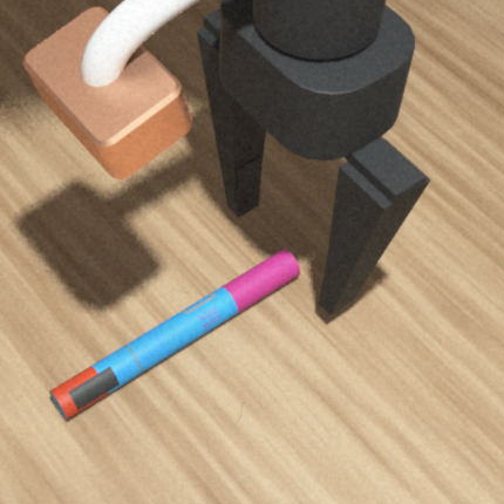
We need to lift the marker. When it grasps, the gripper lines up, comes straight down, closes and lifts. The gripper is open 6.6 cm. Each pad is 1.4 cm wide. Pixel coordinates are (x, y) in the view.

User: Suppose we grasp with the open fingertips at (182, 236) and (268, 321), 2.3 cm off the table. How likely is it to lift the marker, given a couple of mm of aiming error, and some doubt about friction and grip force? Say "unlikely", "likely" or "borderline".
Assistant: unlikely
